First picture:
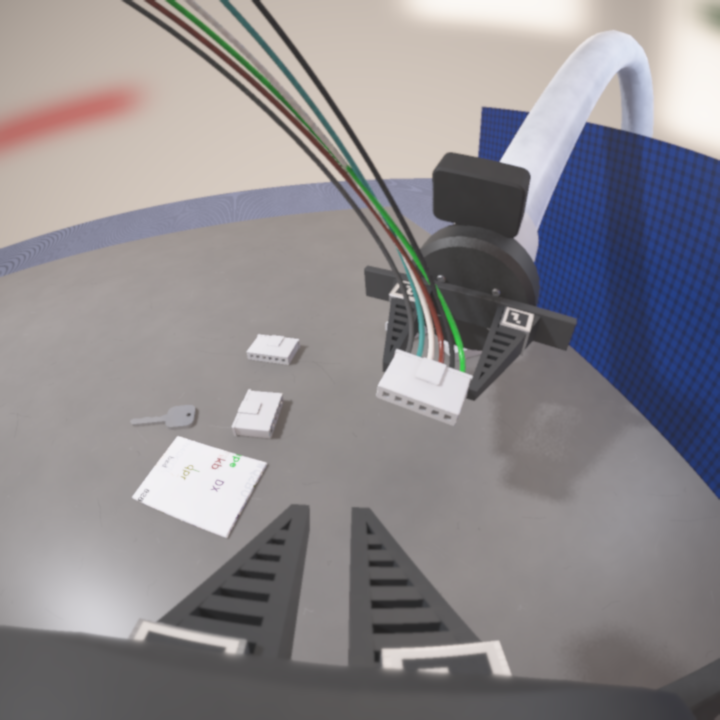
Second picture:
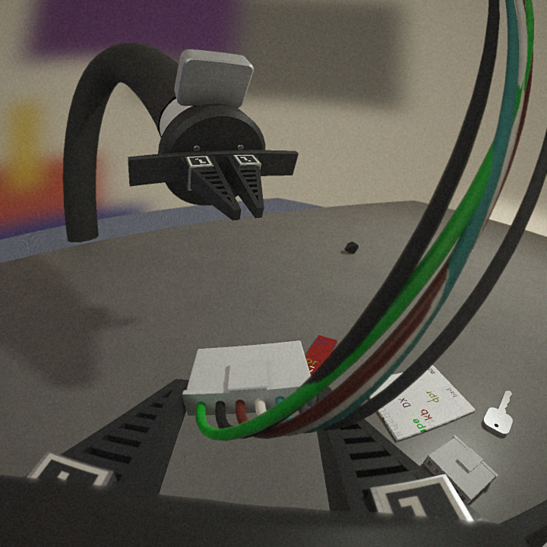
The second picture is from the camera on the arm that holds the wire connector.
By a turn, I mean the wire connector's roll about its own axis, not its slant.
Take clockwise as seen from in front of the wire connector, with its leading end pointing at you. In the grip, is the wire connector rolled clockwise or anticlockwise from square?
Clockwise
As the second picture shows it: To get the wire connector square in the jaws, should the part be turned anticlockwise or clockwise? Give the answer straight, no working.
Clockwise
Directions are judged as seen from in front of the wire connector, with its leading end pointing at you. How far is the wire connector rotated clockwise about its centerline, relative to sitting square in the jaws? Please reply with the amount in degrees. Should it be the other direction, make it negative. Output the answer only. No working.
+6.6
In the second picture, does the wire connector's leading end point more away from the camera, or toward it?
Away
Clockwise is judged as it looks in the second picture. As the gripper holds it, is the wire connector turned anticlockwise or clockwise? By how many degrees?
6.6 degrees anticlockwise
